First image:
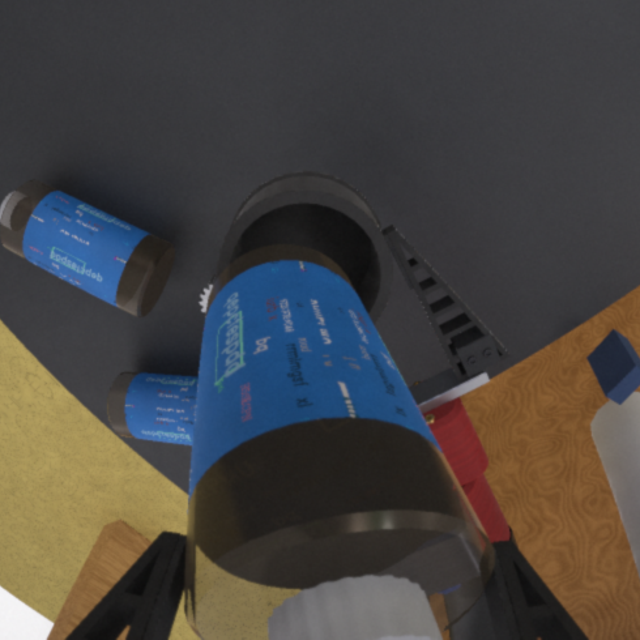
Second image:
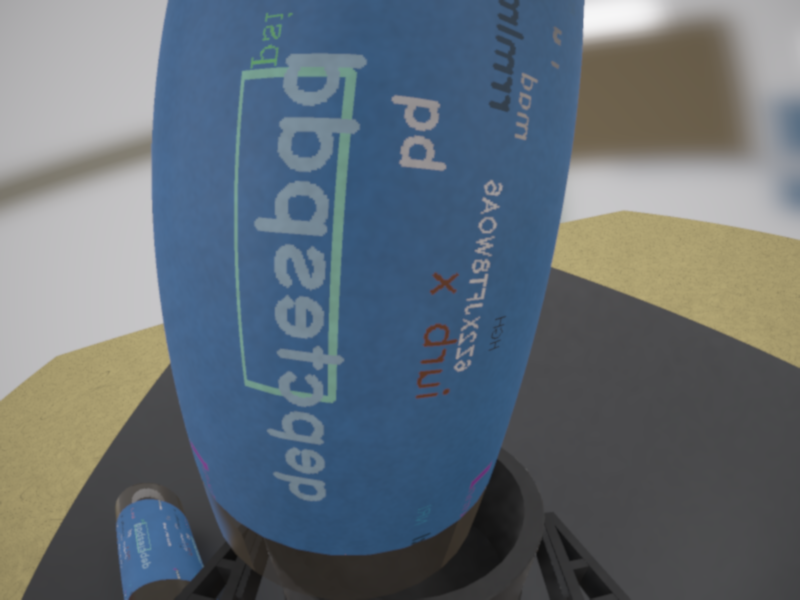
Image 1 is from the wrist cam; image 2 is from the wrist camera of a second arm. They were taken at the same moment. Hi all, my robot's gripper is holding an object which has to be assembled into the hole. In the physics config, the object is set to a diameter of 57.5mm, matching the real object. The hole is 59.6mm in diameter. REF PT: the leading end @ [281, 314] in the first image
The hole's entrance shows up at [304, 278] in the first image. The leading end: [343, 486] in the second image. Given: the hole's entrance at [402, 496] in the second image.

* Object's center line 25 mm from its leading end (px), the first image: [288, 347]
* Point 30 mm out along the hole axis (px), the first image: [303, 309]
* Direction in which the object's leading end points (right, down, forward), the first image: [-0.17, -0.32, 0.93]
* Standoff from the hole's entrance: 8.7 mm
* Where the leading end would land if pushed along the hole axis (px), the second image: [346, 512]
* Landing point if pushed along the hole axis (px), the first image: [283, 304]
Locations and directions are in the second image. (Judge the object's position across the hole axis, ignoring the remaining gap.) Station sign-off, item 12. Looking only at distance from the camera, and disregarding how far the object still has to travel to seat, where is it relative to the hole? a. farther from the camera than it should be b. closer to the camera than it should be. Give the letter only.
b
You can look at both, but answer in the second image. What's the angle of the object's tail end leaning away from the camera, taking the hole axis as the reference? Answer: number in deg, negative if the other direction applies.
-6
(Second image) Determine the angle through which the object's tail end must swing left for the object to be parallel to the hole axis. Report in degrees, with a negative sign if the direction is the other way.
5
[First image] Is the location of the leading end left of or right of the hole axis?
Left
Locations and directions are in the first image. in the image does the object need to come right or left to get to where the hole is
right
